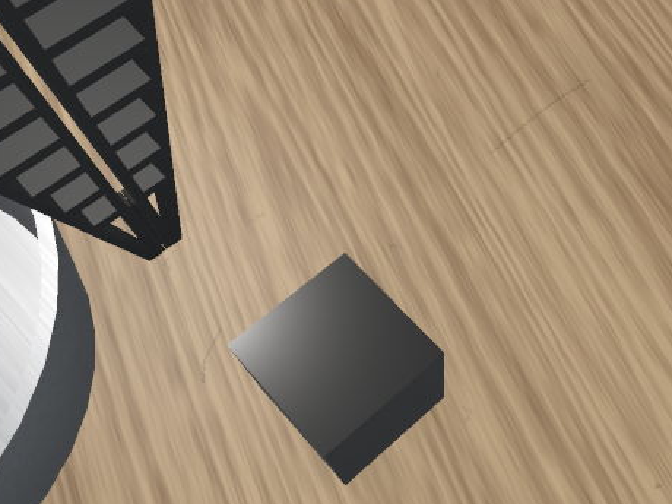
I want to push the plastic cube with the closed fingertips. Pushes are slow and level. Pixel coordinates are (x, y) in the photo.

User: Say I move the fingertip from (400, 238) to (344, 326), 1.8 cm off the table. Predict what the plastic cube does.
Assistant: It slides, and turns counterclockwise by about 20° (seen from above).
